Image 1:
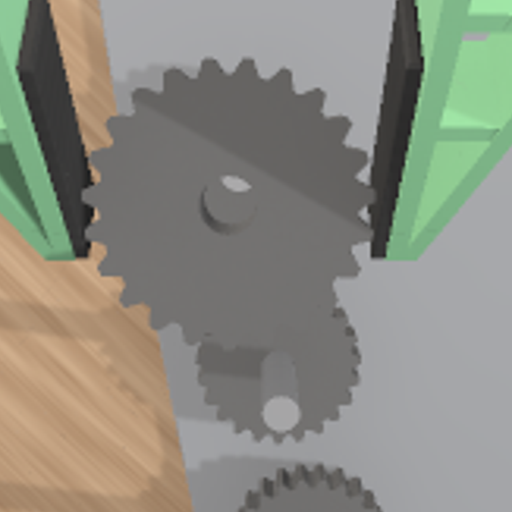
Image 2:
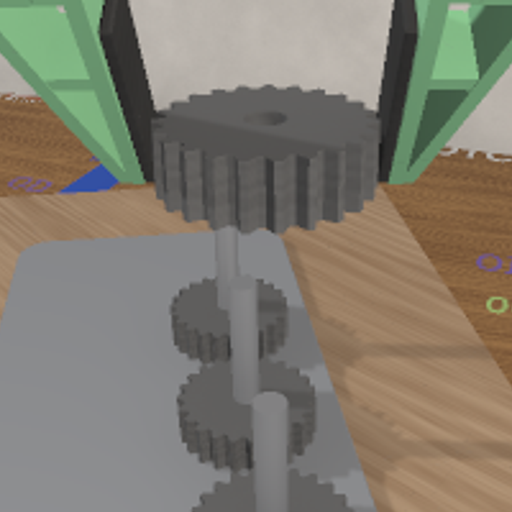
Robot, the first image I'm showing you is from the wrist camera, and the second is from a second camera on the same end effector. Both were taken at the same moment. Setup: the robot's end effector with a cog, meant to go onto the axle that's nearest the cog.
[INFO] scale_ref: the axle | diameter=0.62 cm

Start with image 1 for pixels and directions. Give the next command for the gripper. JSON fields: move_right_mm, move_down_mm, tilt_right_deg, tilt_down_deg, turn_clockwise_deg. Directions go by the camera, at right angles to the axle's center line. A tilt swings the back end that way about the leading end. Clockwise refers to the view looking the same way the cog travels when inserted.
{"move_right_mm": 0.0, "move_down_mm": -0.1, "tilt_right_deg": 0, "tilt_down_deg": 0, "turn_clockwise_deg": 0}
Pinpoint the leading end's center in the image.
(231,197)
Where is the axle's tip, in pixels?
(239,172)
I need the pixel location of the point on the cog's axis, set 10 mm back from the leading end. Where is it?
(228,205)
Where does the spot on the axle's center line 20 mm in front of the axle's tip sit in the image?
(235,182)
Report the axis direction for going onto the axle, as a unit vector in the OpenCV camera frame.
[0.00, -0.09, 1.00]
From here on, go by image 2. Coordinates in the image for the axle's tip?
(269,402)
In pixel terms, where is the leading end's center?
(266,183)
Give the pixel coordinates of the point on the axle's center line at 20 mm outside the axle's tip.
(268,305)
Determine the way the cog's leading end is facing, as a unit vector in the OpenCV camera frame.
[0.00, 0.94, 0.35]
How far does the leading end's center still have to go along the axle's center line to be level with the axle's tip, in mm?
41.2 mm
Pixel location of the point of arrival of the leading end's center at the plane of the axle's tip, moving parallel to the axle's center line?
(269,402)
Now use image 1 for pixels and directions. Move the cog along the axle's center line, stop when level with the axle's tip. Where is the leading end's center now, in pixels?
(239,173)
